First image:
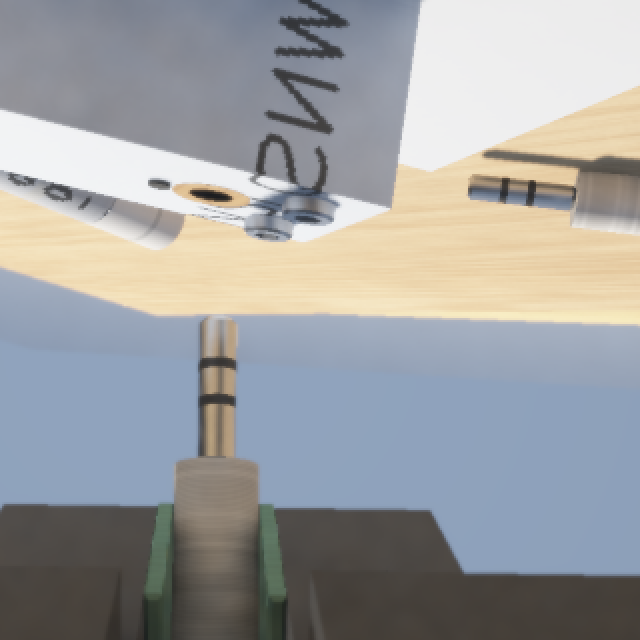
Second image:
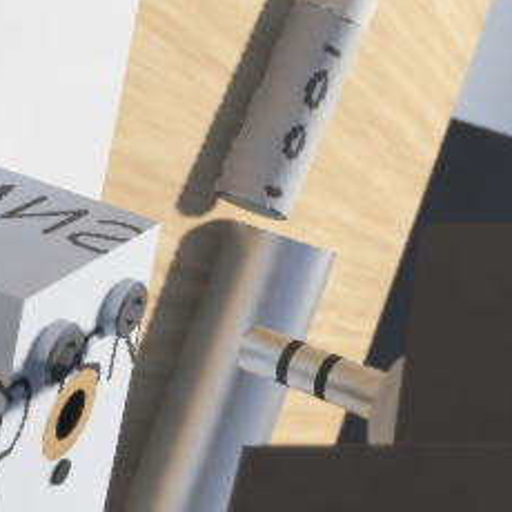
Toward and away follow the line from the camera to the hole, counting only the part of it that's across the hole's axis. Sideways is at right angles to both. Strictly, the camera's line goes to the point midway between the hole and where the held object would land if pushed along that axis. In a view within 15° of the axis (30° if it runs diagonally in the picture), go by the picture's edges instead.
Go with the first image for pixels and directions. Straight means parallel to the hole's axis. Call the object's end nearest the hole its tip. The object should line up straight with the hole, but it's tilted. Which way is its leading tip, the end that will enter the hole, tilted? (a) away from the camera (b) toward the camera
a

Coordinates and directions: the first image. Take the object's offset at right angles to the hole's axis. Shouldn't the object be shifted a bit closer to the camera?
Yes

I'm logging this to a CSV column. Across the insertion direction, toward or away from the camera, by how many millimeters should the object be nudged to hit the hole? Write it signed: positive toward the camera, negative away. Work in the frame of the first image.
10

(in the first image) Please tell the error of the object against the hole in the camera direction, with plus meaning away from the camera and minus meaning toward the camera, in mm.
+10 mm

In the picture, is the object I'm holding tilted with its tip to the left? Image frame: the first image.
Yes

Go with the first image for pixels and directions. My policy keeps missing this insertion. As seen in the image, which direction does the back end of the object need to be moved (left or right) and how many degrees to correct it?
Left, 8.1 degrees

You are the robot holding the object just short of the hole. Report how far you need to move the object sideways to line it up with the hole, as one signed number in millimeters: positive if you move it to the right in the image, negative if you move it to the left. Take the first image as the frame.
-2 mm

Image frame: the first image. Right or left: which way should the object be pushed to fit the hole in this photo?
It should be pushed to the left.
